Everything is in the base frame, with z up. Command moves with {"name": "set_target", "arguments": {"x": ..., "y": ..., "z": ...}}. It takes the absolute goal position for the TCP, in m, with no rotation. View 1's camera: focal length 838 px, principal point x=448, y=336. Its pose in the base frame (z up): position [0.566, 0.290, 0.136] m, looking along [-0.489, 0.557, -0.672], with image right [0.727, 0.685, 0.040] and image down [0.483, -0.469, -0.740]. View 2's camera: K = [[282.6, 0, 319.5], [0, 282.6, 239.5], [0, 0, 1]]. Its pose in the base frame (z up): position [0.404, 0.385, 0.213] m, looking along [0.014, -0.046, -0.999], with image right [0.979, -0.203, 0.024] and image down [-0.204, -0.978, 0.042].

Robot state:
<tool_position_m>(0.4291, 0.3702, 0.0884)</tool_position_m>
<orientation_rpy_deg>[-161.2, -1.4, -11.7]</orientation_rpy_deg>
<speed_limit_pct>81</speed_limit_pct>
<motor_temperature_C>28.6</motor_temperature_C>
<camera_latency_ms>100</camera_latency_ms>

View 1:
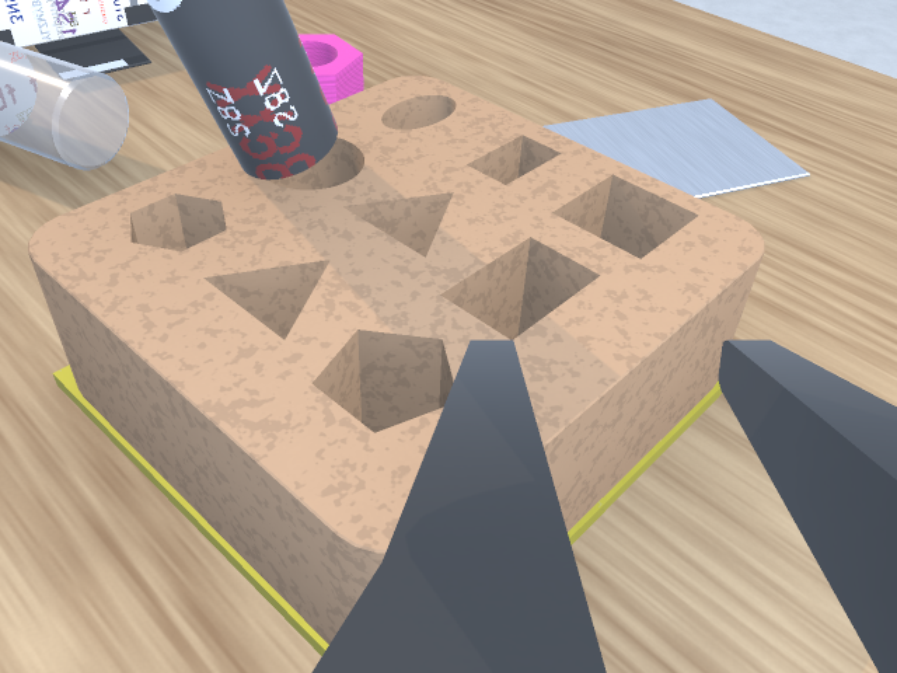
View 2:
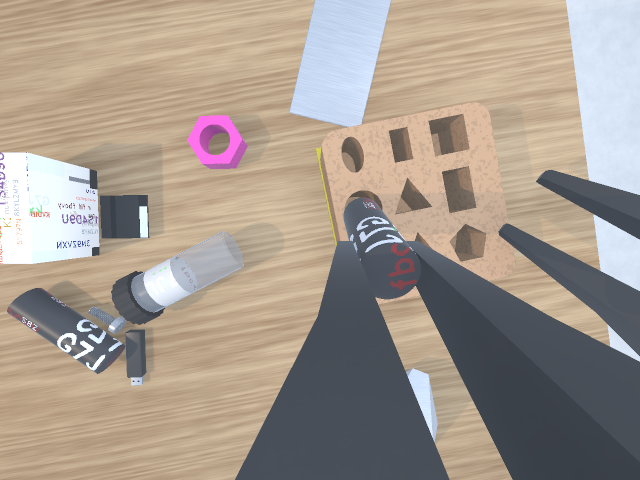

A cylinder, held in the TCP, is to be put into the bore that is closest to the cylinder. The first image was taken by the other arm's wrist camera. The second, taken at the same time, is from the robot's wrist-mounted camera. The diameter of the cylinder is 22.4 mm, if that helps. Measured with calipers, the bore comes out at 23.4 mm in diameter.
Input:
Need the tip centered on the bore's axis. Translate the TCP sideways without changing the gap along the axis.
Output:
{"name": "set_target", "arguments": {"x": 0.4316, "y": 0.3739, "z": 0.0884}}
